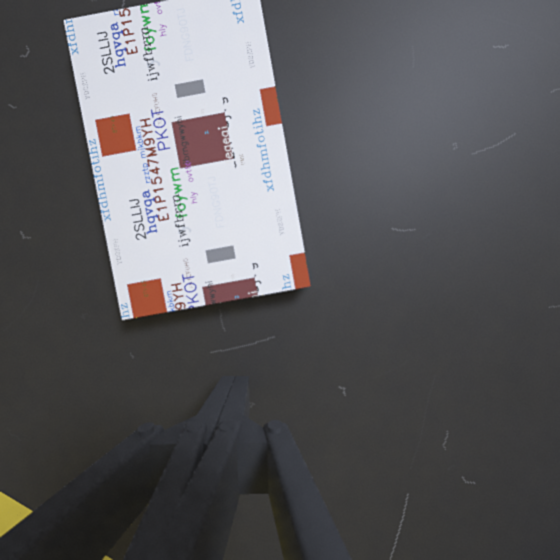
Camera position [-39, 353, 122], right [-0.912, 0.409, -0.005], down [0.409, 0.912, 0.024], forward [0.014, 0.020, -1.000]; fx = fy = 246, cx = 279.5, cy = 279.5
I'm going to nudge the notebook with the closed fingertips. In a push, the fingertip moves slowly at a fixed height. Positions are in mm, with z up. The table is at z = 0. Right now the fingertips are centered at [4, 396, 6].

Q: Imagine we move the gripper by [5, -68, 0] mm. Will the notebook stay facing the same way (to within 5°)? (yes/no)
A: no

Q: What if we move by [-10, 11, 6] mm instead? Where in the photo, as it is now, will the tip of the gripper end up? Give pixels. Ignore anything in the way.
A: [262, 412]
